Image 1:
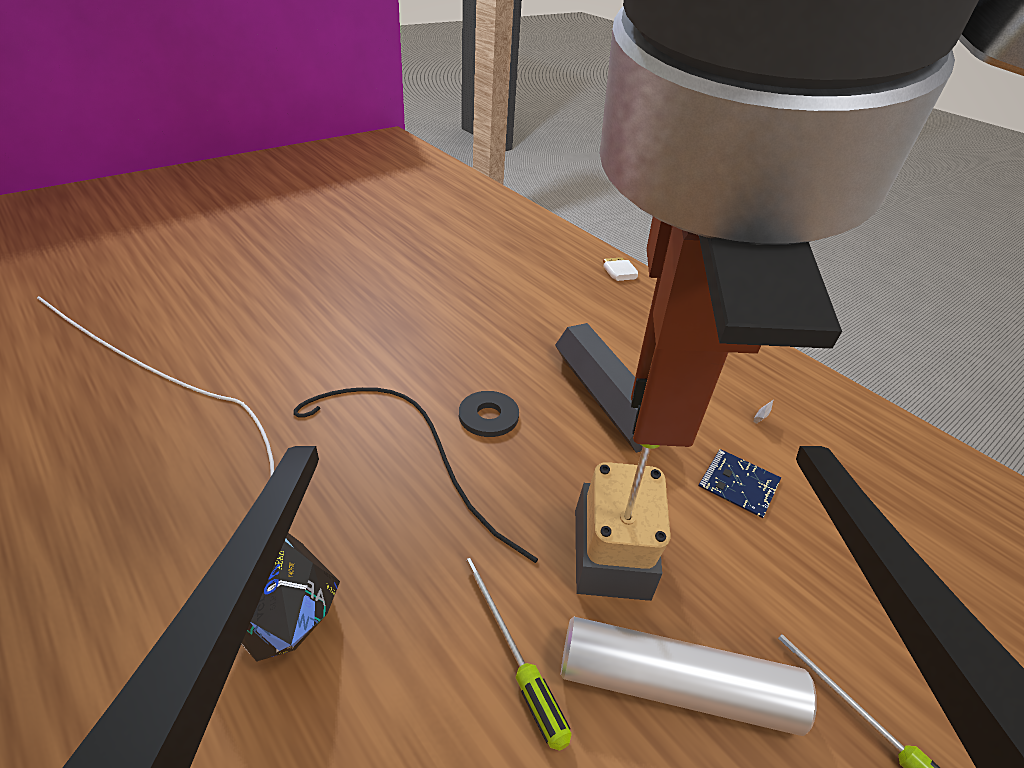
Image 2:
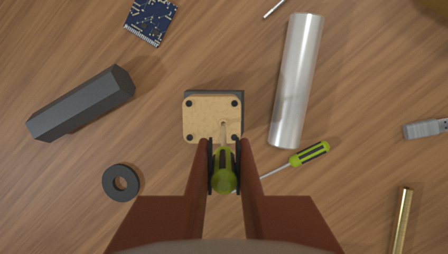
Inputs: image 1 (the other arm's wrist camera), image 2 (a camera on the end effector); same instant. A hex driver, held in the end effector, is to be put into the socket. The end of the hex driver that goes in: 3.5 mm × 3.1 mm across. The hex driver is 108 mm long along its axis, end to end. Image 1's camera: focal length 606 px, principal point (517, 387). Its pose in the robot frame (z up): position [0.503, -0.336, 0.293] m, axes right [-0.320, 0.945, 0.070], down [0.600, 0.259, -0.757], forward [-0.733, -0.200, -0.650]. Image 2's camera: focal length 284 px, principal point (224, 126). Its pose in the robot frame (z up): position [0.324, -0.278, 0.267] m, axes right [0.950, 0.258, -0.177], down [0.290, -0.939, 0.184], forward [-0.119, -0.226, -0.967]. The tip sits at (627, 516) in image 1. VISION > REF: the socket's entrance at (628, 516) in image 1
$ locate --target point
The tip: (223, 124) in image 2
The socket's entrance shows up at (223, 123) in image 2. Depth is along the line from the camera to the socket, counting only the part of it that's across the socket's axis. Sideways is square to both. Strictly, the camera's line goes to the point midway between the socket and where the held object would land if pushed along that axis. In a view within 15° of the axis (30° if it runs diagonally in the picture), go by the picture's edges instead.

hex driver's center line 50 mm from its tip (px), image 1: (642, 463)
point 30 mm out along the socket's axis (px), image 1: (640, 488)
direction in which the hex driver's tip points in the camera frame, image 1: [0.01, 0.64, 0.77]
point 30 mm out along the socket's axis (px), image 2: (223, 131)
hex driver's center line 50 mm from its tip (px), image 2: (223, 144)
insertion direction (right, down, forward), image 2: [-0.01, -0.19, 0.98]
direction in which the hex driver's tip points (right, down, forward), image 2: [0.00, -0.25, 0.97]
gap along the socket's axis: 1.4 mm
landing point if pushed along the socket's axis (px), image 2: (223, 124)
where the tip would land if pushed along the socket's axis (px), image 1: (626, 517)
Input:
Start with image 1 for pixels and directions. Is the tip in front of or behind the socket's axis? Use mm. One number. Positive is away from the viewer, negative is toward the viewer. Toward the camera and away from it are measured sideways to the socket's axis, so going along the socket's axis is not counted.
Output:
-0.9
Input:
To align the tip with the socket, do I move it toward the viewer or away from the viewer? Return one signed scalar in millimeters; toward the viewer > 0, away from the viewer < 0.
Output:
-0.9
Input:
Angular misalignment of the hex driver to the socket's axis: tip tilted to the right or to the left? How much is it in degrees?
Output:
right, 4°
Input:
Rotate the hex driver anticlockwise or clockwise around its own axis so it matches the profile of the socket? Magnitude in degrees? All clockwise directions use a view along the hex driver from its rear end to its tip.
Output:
Can't tell exactly from this view: probably between 29° clockwise and 10° anticlockwise. I'd look again from closer, or from another side.
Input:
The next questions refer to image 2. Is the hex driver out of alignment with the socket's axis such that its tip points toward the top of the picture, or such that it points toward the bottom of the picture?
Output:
up
